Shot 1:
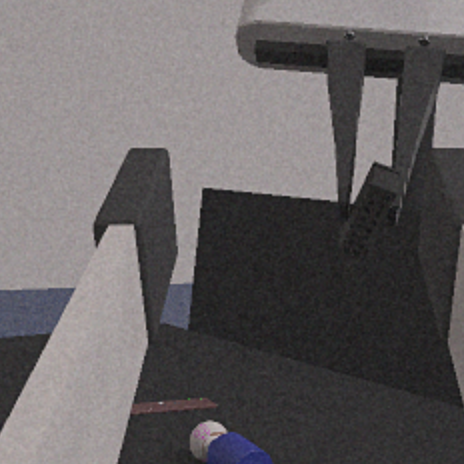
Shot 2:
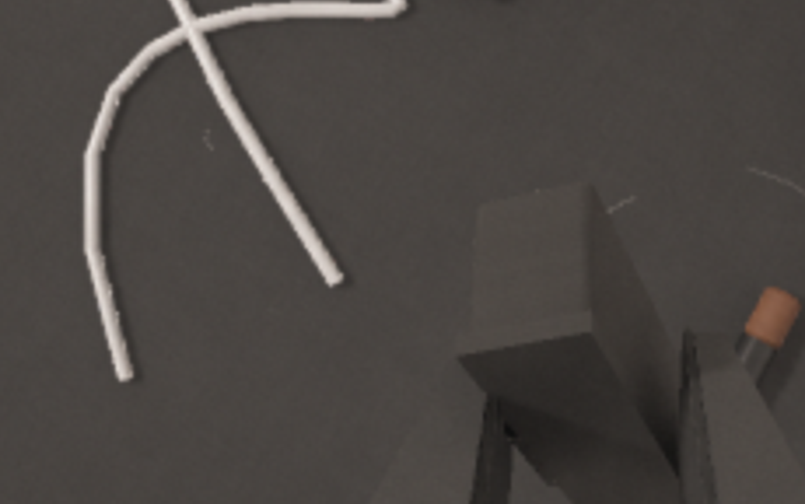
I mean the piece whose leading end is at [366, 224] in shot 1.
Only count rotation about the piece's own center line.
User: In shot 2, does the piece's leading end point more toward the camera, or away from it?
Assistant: away

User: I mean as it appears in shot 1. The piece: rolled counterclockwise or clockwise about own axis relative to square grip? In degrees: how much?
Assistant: 18 deg clockwise

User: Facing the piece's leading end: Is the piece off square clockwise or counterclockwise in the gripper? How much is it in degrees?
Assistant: 18 deg clockwise
